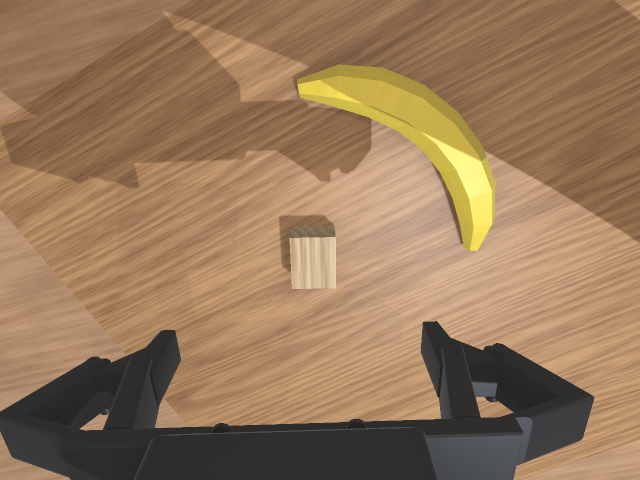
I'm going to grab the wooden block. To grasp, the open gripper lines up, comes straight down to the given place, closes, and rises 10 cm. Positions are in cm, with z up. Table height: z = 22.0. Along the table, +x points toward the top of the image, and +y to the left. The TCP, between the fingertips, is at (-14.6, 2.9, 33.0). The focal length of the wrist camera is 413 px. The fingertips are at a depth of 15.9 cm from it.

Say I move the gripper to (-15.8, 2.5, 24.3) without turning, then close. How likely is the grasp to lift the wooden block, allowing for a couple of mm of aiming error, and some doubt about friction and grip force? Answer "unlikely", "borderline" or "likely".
unlikely

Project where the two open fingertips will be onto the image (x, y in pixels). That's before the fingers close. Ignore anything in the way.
(233, 271) and (392, 265)

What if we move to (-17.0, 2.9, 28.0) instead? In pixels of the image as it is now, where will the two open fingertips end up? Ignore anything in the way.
(213, 324) and (394, 318)

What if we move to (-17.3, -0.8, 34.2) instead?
(275, 421) and (520, 414)
